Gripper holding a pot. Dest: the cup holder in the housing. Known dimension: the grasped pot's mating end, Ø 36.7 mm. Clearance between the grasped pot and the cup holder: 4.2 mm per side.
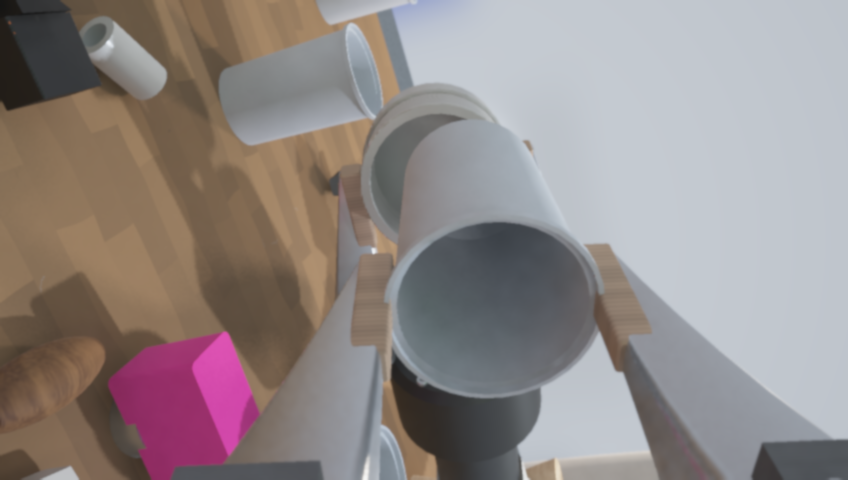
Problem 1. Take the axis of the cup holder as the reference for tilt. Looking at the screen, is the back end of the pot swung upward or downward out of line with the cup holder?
downward

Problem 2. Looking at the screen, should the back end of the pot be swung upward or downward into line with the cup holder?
upward

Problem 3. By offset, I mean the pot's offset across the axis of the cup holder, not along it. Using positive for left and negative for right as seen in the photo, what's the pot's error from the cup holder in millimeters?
-7.9 mm

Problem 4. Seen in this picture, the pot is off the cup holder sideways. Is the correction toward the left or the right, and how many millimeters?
Toward the left, 7.9 mm

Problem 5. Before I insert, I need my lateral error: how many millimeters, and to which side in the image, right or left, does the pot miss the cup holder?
7.9 mm, right

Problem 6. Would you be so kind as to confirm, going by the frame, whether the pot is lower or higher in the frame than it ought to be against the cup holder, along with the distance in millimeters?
Higher, 8.0 mm
